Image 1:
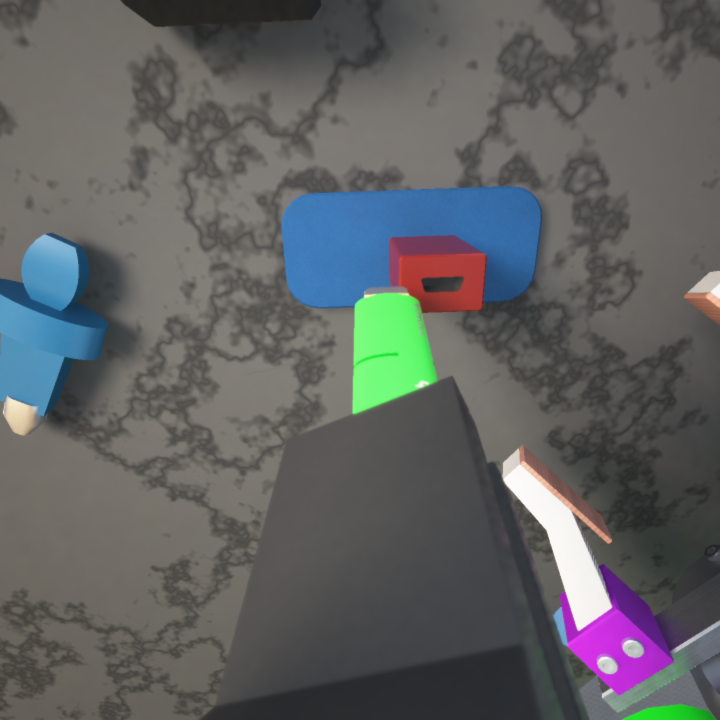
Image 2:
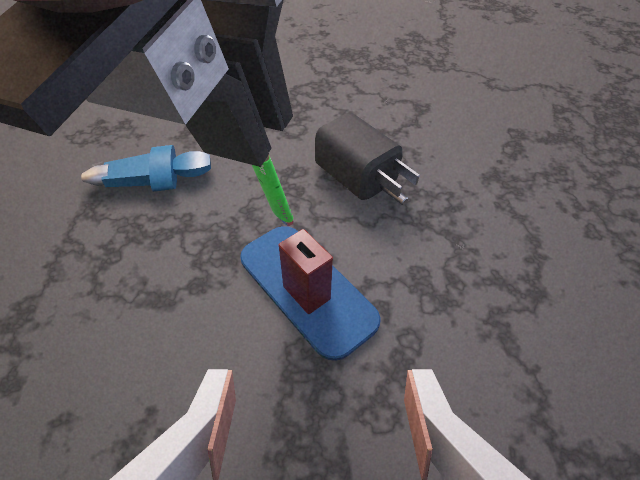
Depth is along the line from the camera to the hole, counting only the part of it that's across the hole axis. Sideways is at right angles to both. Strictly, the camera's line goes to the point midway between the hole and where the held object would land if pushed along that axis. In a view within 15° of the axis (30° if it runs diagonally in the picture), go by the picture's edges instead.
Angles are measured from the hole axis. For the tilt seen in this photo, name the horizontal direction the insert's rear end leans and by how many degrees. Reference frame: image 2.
Left, 10°

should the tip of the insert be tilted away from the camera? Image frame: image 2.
no

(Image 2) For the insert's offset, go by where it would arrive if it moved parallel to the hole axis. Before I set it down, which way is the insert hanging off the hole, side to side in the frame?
Left

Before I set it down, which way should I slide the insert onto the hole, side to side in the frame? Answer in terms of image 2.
Right

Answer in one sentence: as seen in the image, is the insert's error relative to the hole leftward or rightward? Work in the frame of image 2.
Its error is leftward.

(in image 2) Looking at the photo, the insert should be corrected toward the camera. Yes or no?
Yes
